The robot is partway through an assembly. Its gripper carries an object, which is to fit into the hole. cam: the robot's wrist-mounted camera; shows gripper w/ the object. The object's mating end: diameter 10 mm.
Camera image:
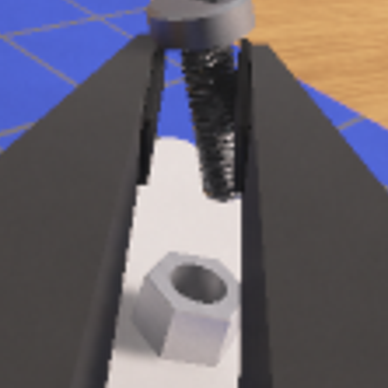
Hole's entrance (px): (198, 283)
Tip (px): (229, 189)
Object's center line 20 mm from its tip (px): (212, 89)
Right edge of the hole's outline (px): (226, 293)
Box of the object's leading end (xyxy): [203, 176, 254, 202]
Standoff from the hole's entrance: 19 mm
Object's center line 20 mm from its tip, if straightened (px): (260, 93)
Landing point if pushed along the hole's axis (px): (201, 276)
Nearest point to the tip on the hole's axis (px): (227, 194)
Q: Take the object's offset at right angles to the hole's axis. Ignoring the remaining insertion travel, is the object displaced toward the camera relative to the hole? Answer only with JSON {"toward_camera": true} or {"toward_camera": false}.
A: {"toward_camera": false}
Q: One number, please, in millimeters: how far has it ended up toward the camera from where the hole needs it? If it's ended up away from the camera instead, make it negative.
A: -2 mm
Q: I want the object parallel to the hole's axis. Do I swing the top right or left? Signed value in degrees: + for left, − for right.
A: -25
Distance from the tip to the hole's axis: 2 mm
